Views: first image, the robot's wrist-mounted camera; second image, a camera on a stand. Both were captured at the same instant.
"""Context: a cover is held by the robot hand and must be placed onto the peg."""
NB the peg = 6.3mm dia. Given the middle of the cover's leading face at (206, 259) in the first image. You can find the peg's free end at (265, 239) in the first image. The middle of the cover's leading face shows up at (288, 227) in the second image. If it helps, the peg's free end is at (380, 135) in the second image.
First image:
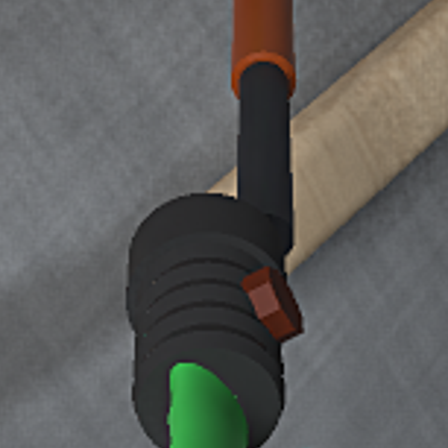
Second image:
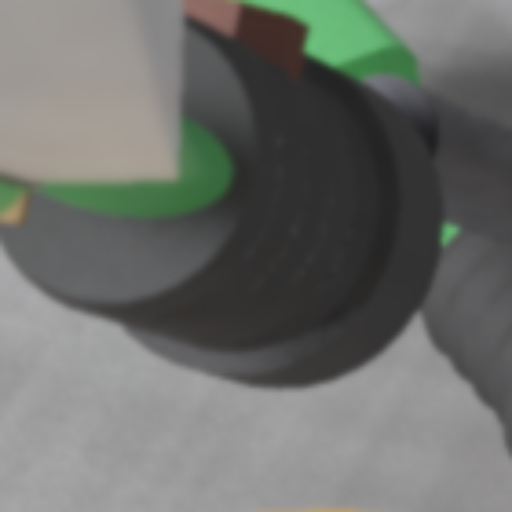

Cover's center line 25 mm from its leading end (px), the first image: (209, 406)
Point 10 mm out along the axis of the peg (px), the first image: (265, 291)
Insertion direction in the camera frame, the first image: [0.04, -0.39, 0.92]
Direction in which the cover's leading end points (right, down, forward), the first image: [0.00, -0.39, 0.92]
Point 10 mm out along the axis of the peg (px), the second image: (316, 110)
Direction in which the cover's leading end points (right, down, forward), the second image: [0.25, 0.16, 0.95]
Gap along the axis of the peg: 3 mm
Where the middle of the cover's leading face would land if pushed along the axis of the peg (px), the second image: (310, 234)
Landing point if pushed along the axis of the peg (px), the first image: (207, 242)
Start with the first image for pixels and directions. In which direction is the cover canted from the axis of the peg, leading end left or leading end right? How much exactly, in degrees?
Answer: Left, 2.1 degrees
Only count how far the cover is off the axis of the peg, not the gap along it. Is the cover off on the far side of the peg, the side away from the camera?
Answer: Yes
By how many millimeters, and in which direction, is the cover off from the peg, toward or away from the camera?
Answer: 1 mm away from the camera
